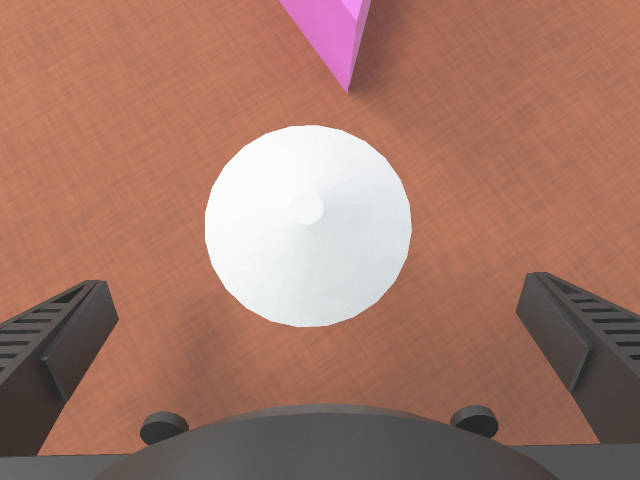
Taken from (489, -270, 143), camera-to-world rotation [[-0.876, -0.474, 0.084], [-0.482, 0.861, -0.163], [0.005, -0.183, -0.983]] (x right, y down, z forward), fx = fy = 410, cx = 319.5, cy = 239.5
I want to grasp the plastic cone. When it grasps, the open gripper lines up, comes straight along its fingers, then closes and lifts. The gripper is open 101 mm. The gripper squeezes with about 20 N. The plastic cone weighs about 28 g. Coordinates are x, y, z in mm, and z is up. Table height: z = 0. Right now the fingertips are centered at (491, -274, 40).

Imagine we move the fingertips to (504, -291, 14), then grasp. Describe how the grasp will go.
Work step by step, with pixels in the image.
Open fingertips: (151, 238) and (466, 232)
Their height above the table: 14 mm
Way in: clear.
The fingers overlap it by 3 mm from their tips.
They meet a corner or a slope.
That's too steep for friction to hold.
Answer: It slips out as the fingers close.

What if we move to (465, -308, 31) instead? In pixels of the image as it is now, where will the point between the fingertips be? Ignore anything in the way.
(460, 235)
